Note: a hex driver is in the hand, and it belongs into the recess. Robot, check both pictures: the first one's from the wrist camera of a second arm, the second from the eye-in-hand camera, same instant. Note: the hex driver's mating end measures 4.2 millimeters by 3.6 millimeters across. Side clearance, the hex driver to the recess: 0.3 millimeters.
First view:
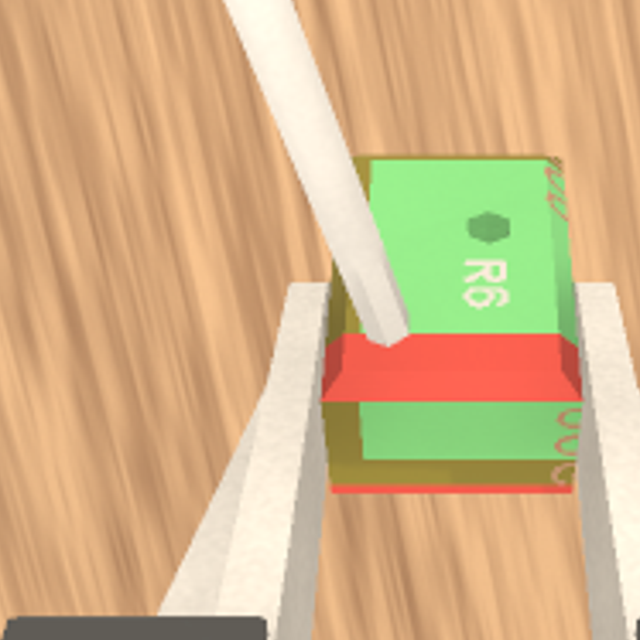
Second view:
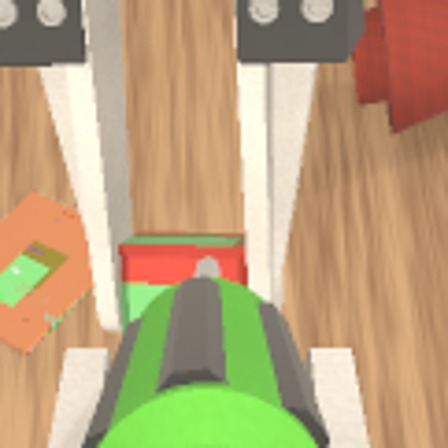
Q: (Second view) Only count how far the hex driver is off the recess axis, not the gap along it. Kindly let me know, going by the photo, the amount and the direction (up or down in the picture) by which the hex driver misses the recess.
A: Up, 18.4 mm
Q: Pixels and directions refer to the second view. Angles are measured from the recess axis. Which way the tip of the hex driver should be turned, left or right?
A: It should be turned to the right.
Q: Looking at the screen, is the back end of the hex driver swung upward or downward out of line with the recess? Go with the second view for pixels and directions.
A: upward
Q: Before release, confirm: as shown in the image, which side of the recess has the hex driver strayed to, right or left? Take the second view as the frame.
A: Right
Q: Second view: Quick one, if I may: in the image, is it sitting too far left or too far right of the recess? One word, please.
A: right
